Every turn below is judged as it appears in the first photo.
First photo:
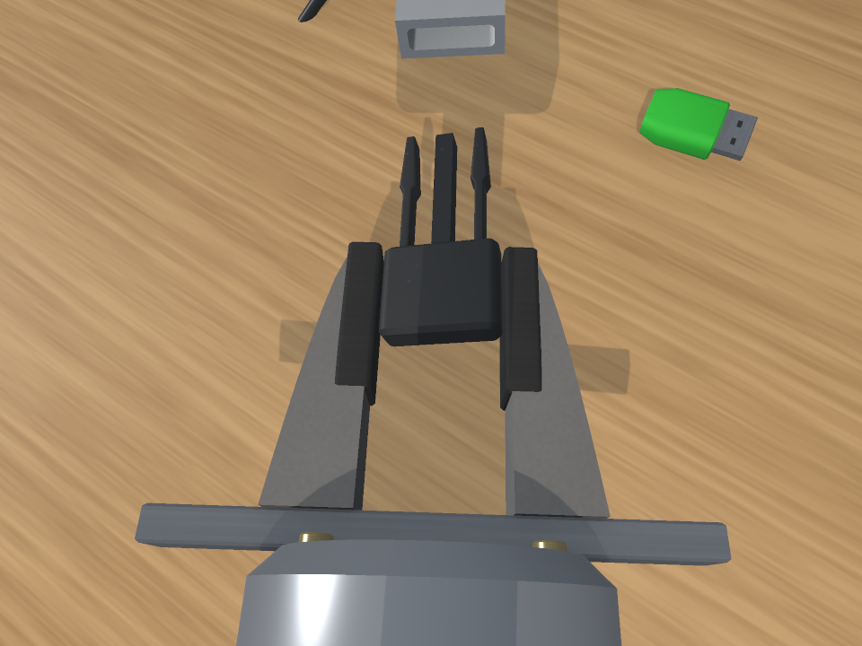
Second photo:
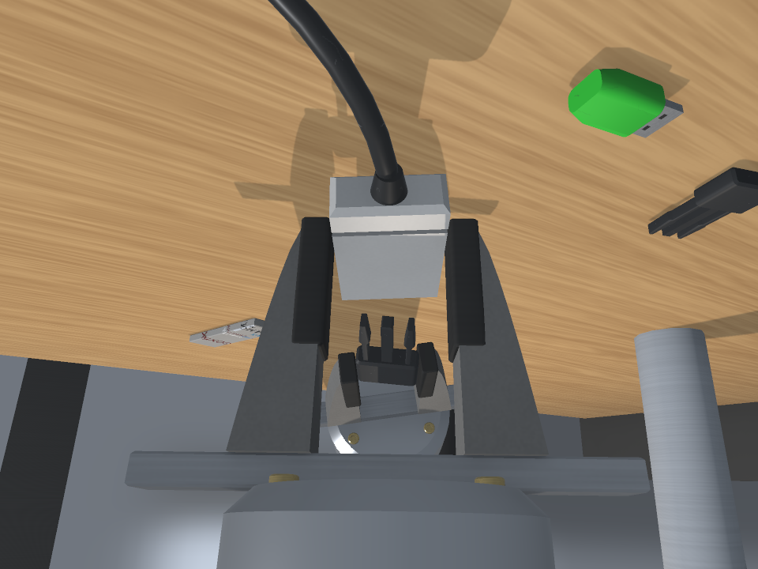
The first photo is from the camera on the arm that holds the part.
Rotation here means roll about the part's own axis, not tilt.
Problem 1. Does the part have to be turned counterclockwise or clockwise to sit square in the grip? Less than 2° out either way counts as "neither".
Clockwise

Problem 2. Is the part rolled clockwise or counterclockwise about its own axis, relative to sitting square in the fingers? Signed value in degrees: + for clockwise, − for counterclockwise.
-14
